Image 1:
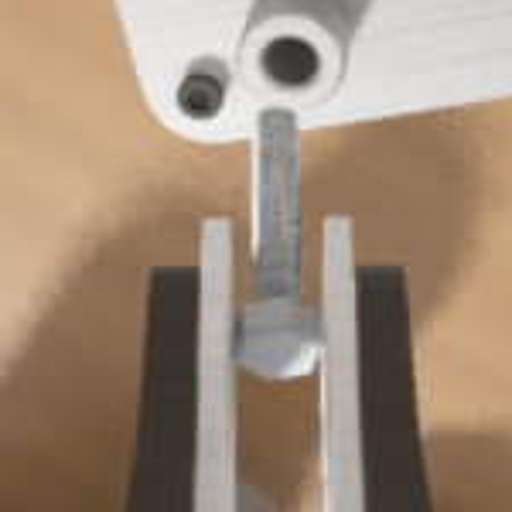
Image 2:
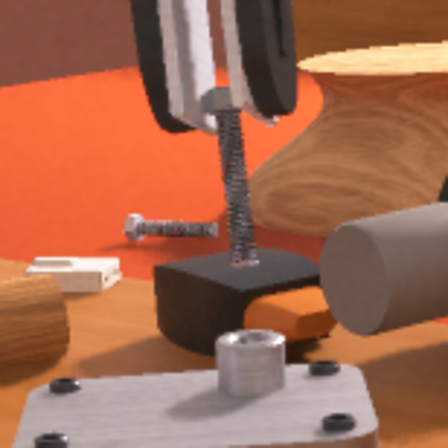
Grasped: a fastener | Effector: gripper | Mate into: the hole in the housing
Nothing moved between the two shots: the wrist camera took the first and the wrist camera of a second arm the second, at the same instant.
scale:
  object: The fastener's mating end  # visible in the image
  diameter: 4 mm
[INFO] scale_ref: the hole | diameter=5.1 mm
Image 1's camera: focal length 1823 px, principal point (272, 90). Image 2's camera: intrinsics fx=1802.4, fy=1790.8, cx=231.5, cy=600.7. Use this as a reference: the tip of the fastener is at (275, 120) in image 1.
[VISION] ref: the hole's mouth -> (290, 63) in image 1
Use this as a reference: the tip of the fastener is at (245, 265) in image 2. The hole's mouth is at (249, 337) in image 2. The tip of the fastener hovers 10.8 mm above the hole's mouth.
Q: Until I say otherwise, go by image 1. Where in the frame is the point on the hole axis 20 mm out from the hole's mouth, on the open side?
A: (262, 171)

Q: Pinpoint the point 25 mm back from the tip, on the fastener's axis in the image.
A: (277, 352)

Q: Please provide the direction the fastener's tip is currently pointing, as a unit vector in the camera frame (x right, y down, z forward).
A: [0.00, -0.69, 0.72]

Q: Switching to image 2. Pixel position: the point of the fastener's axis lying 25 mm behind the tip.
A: (225, 91)

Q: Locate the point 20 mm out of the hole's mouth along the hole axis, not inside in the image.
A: (241, 202)

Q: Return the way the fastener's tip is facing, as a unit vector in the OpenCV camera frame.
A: [0.12, 0.99, 0.08]

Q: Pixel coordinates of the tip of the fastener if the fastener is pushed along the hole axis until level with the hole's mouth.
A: (249, 337)

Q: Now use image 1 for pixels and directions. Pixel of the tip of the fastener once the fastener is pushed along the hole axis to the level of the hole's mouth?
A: (290, 65)

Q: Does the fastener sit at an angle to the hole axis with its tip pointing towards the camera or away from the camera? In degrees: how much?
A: towards, 15°

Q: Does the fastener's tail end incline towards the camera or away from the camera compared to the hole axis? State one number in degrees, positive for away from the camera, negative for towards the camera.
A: 15

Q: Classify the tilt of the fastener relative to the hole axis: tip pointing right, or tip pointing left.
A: left

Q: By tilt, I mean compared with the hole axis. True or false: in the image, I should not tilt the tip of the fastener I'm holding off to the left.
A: True
